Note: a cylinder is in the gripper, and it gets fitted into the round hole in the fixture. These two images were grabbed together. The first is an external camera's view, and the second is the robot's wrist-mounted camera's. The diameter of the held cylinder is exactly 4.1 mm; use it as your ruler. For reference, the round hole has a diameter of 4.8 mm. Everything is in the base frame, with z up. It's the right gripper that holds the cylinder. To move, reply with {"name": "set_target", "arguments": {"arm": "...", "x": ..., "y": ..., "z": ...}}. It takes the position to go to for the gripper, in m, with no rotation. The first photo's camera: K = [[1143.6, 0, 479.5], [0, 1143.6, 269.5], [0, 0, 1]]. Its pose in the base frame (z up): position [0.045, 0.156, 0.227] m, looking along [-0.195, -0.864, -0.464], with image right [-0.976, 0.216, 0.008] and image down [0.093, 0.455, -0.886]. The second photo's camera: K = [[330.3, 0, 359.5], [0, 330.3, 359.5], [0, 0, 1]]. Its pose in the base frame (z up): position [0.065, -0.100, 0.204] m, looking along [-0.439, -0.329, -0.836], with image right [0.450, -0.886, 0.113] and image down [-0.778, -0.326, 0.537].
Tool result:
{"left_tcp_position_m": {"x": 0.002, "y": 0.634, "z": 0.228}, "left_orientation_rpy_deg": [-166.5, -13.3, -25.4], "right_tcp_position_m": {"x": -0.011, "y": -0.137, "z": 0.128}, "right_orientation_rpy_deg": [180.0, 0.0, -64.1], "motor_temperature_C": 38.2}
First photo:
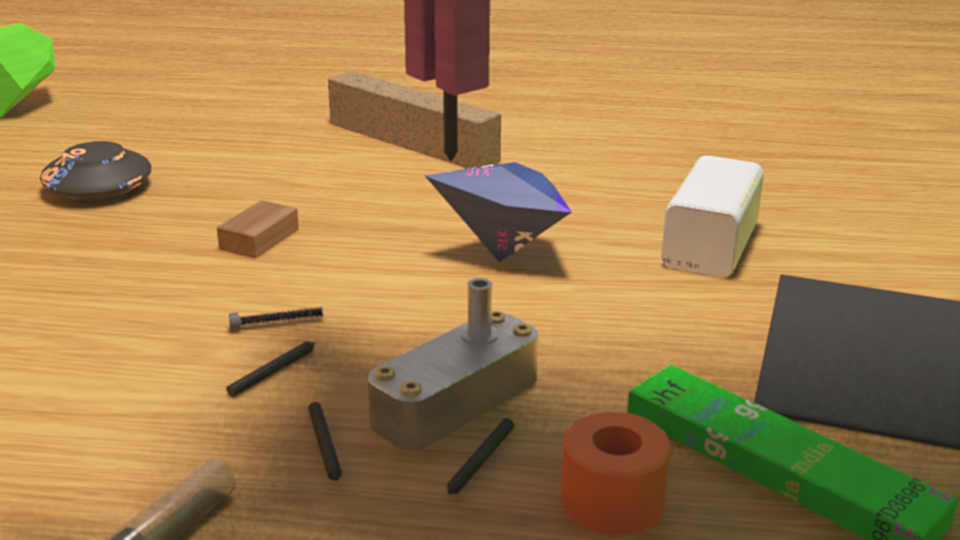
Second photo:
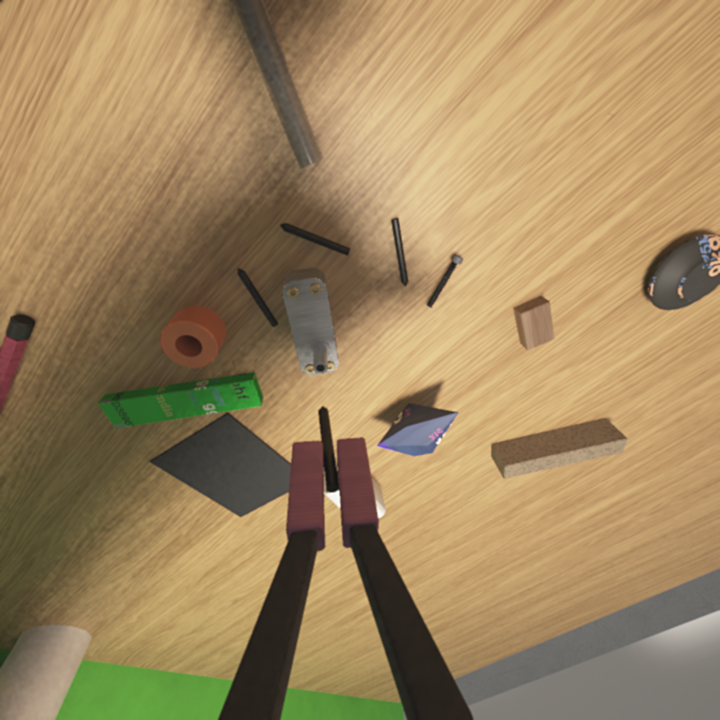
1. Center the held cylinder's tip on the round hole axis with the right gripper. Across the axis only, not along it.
{"name": "set_target", "arguments": {"arm": "right", "x": -0.020, "y": -0.141, "z": 0.128}}
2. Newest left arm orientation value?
[-166.5, -13.3, -25.4]
